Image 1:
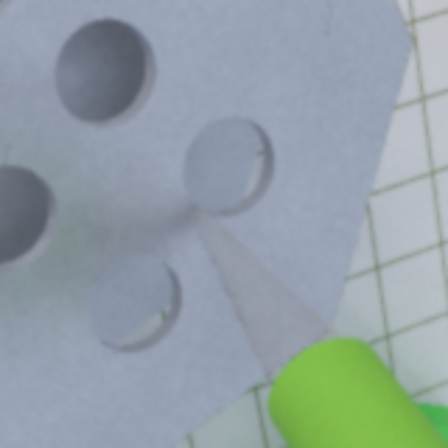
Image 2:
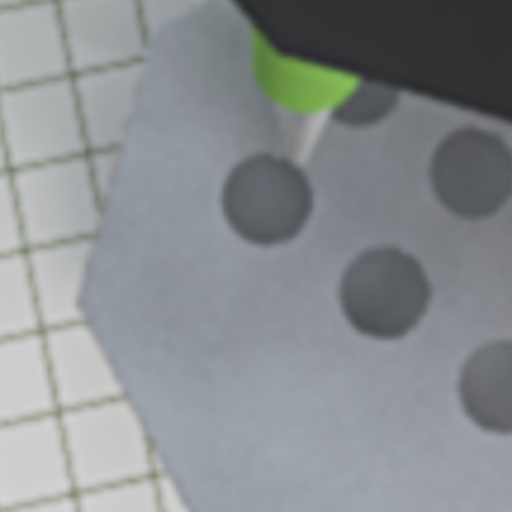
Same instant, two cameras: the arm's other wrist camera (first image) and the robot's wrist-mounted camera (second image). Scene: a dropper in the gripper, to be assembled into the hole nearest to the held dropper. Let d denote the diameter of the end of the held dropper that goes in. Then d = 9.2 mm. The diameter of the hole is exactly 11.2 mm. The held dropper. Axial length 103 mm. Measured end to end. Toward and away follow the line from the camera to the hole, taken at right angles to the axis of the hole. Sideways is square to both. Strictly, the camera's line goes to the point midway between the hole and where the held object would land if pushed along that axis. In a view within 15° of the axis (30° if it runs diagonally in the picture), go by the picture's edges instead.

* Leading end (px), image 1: (199, 214)
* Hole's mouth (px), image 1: (229, 167)
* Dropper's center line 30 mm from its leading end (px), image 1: (326, 390)
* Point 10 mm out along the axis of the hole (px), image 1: (272, 188)
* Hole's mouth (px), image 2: (267, 199)
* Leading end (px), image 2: (298, 159)
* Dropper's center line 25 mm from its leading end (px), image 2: (305, 76)
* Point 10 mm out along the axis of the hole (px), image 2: (269, 199)
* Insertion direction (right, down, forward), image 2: [-0.02, 0.13, 0.99]
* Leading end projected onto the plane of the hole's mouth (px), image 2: (298, 159)
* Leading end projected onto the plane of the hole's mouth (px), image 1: (197, 213)
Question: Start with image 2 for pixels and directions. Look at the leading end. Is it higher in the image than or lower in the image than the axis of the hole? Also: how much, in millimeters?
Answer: Higher, 4.8 mm
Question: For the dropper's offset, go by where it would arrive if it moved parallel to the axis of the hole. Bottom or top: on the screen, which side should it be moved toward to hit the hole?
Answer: bottom
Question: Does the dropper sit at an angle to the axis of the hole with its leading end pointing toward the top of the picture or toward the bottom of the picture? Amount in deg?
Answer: Down, 20 deg
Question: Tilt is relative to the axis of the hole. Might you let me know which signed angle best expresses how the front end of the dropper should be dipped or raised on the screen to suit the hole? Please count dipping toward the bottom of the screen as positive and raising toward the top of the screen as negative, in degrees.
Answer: -20°
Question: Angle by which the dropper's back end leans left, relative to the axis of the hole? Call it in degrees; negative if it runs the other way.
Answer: +1
